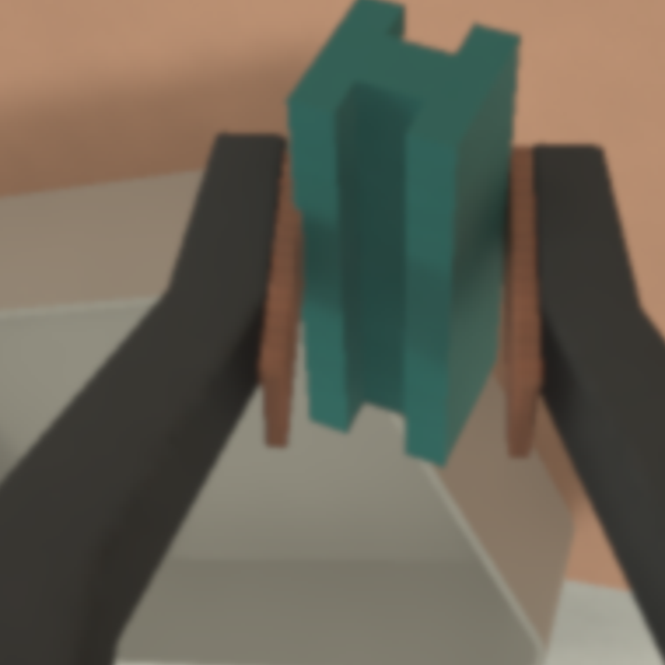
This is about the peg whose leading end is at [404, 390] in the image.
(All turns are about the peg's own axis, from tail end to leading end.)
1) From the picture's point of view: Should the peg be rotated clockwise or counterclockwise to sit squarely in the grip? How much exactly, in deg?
Counterclockwise, 21°
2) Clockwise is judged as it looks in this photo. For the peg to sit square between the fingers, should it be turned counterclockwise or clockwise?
Counterclockwise
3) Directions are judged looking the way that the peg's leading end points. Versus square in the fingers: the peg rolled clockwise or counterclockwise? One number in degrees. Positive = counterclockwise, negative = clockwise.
-21
